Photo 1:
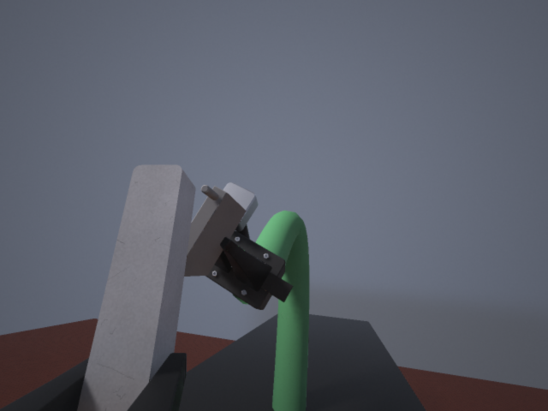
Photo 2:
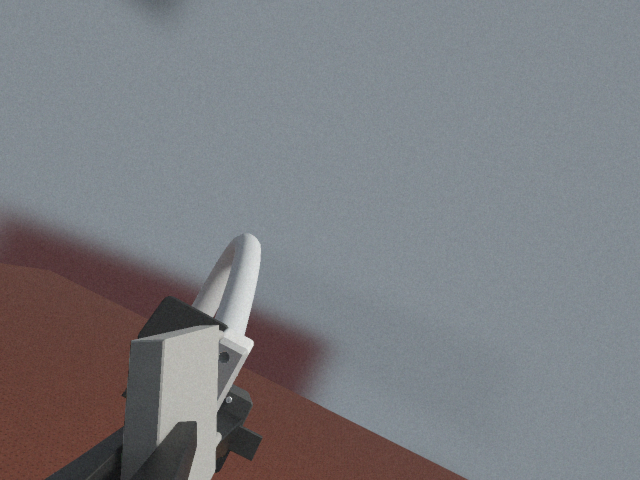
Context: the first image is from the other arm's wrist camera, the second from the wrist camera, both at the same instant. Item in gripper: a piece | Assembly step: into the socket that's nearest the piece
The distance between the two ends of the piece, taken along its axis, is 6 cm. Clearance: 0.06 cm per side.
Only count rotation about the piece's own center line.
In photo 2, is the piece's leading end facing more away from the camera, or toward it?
away
